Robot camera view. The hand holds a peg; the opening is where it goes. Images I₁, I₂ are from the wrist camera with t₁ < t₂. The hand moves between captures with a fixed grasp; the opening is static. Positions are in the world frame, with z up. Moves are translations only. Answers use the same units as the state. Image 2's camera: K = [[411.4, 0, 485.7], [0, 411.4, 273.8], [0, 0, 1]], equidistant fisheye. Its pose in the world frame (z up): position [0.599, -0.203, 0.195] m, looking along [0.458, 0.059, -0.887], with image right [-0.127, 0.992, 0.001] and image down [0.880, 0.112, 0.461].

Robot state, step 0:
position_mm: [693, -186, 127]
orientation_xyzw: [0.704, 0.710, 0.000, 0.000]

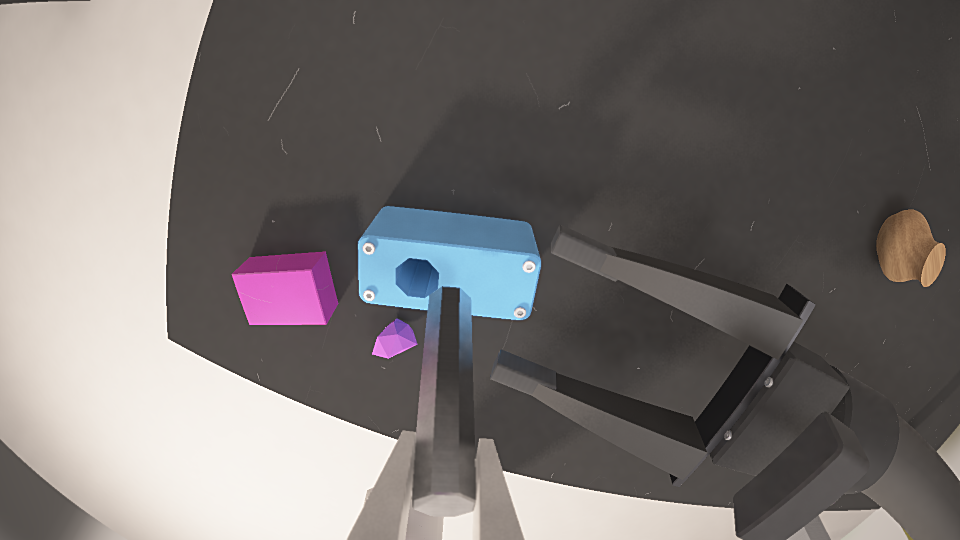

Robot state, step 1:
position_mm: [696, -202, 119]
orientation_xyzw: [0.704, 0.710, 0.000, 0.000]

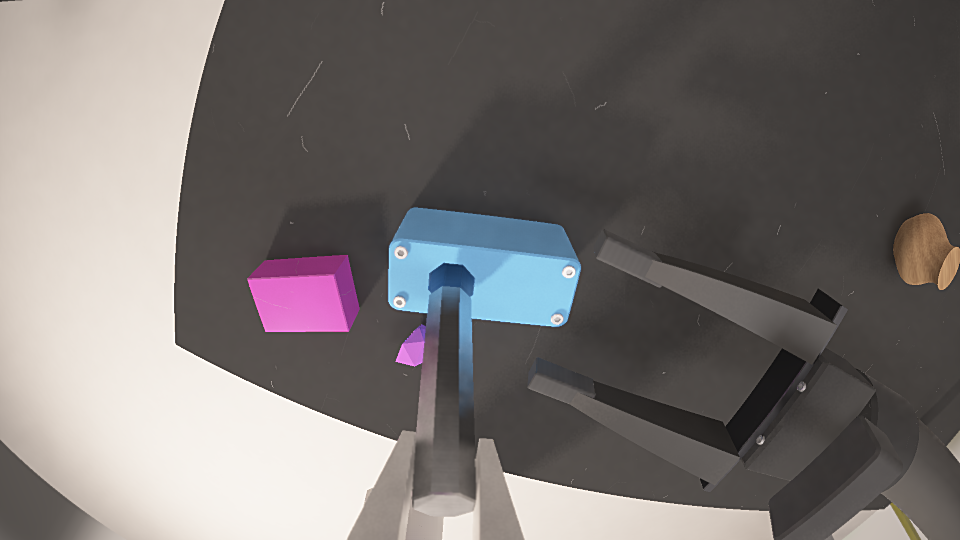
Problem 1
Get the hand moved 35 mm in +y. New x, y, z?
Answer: [696, -167, 119]
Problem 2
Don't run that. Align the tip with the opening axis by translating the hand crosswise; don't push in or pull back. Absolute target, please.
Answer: [693, -202, 119]
